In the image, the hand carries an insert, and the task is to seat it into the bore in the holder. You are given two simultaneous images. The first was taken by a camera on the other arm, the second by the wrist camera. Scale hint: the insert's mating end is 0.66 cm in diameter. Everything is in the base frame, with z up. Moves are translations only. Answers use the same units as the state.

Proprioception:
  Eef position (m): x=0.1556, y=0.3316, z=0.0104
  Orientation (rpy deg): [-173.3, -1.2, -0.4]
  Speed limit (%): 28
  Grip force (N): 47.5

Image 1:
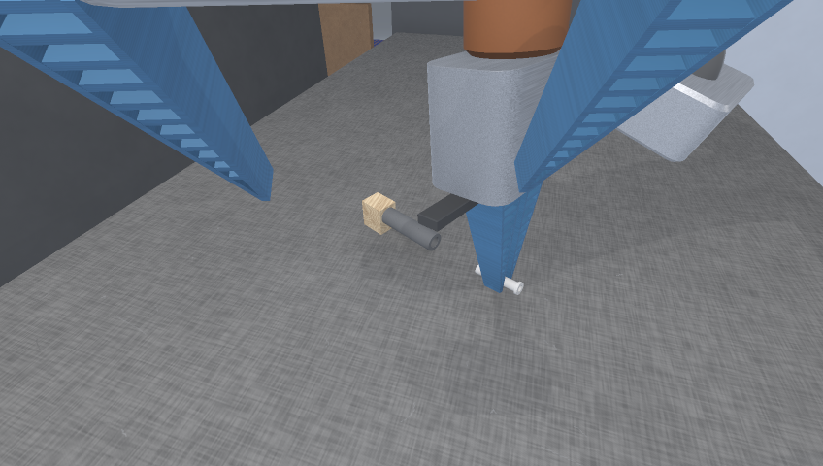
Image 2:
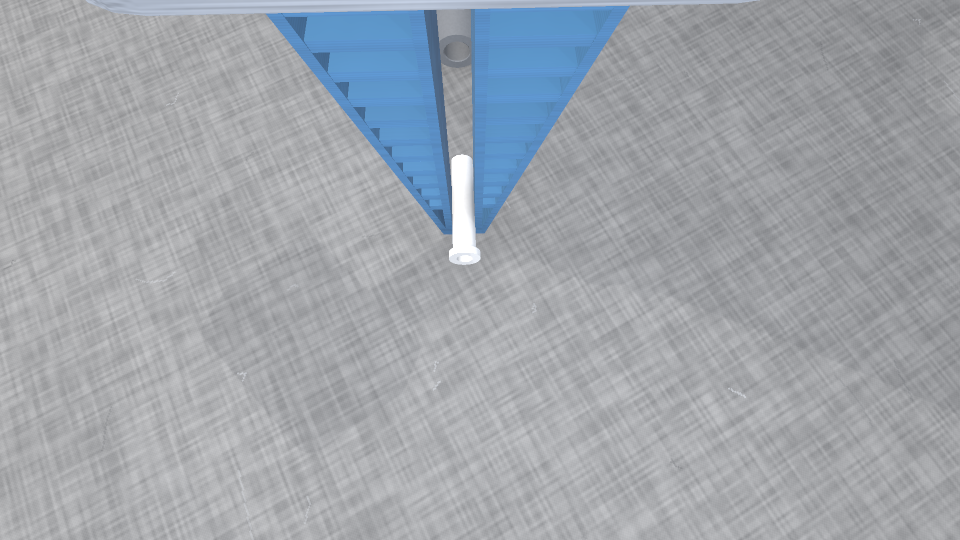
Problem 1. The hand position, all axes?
x=0.1556, y=0.3316, z=0.0104

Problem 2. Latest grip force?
47.5 N
